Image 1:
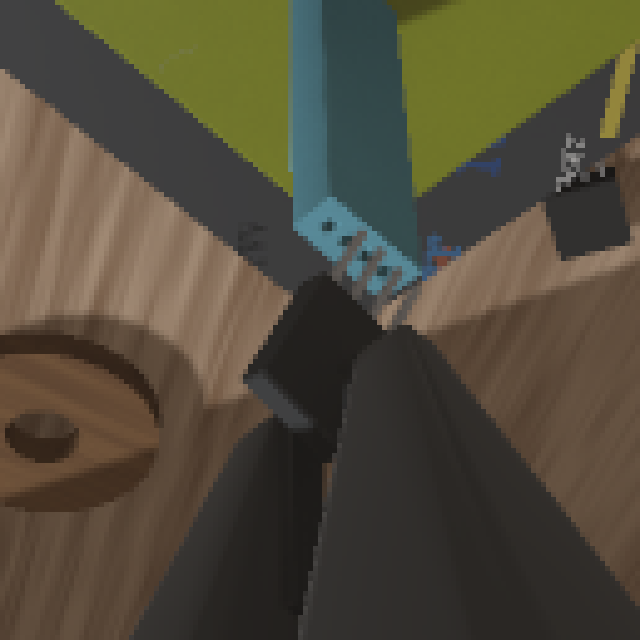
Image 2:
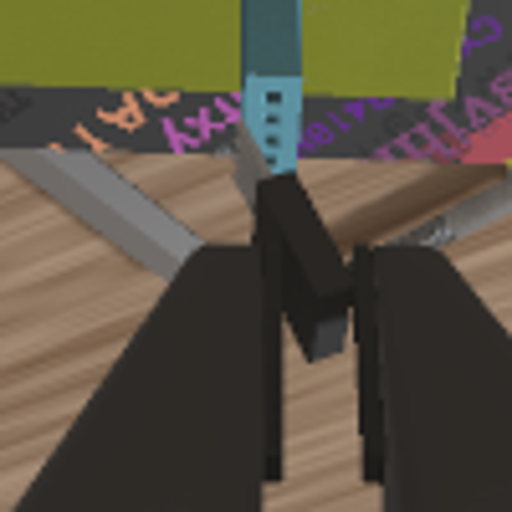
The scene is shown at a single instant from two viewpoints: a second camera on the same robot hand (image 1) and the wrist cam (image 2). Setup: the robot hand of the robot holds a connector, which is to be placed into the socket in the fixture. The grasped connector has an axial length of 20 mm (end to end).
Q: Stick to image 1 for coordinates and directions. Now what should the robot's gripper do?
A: Tilt the connector's rear end 27° to the right and 7° nearer to the camera, pivoting on its tip. Turn it 2° clockwise, as seen from its rear end. Shift the connector 2.9 mm to the left and 1.3 mm further from the camera. Then guide it straight in.

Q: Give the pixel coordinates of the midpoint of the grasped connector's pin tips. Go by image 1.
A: (389, 260)

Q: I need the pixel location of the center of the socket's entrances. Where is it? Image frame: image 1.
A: (357, 249)

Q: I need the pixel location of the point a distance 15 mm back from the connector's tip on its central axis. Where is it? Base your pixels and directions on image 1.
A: (320, 376)

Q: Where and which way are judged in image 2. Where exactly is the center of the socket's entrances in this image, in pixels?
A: (270, 130)

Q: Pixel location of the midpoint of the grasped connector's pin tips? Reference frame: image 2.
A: (237, 147)

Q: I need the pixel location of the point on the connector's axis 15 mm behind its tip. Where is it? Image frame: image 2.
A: (306, 277)

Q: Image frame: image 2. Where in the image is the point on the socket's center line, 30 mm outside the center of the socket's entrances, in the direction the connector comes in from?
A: (272, 375)

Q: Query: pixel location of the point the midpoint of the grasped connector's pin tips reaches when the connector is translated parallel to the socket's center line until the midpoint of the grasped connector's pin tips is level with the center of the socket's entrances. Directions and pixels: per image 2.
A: (237, 122)

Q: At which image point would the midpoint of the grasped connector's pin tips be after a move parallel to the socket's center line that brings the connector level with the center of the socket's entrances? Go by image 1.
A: (388, 236)

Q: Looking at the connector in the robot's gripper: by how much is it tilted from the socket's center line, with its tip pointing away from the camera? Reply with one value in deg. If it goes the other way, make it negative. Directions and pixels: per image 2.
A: -14
